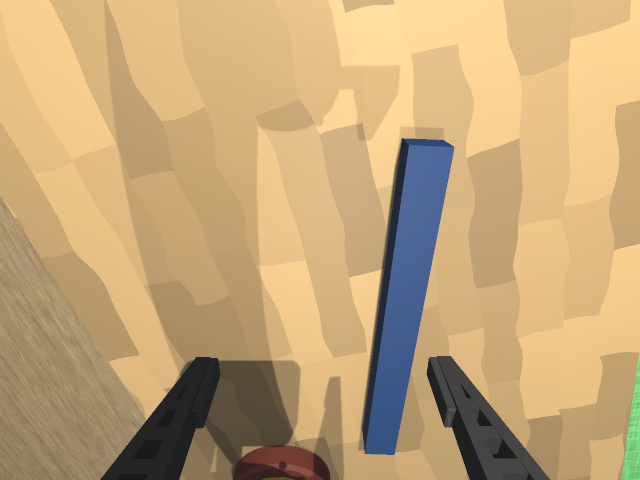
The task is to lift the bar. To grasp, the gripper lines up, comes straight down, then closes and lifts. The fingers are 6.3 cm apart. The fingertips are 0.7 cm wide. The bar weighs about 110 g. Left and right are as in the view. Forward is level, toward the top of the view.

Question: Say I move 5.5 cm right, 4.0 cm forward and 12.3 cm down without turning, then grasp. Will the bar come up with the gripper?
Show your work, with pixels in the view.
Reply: Open fingertips: (364, 148) and (478, 147)
Their height above the table: 1.2 cm
Way in: clear.
The fingers overlap it by 0.8 cm from their tips.
Width at the pads: 2.4 cm
Once gripped, the pads press on it head-on.
Weight: about 110 g
Center of mass: (397, 323), 12.3 cm horizontally from the middle of where it's gripped
The pads can hold that.
Answer: Yes
